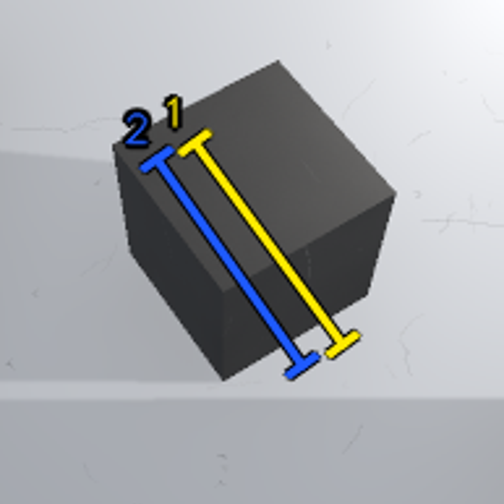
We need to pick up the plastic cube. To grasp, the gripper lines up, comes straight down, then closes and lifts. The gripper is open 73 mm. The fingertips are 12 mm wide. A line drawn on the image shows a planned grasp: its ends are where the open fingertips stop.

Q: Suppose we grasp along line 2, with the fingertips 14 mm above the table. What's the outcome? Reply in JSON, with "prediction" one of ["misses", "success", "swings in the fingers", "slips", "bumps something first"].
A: {"prediction": "success"}
